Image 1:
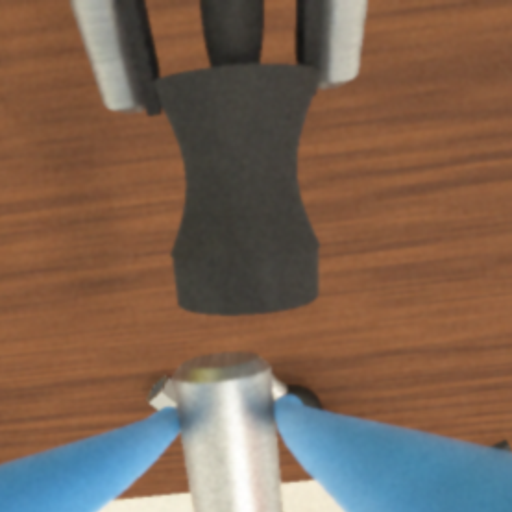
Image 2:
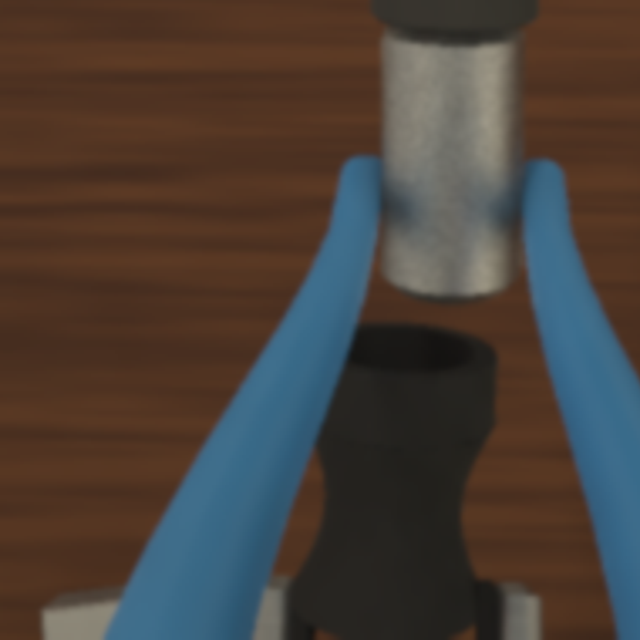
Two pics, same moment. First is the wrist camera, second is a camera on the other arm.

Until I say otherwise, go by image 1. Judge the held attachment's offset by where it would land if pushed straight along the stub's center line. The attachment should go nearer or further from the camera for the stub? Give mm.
Nearer, 2.3 mm.
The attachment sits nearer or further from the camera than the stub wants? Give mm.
Further, 2.3 mm.
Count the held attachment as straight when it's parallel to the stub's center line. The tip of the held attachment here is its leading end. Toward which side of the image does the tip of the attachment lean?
Left
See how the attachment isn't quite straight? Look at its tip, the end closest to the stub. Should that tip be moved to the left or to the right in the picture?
Right
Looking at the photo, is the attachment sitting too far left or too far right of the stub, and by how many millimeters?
Too far right, 6.2 mm
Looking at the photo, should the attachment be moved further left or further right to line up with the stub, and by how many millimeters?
Further left, 6.2 mm
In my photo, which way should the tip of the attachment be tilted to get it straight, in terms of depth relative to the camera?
Toward the camera
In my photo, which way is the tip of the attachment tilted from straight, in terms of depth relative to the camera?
Away from the camera
